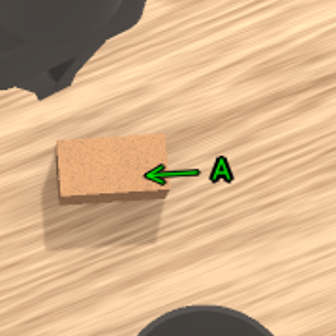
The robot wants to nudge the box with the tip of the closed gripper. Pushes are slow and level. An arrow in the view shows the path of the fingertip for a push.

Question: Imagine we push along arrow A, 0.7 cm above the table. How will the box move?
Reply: It slides along with almost no turn.
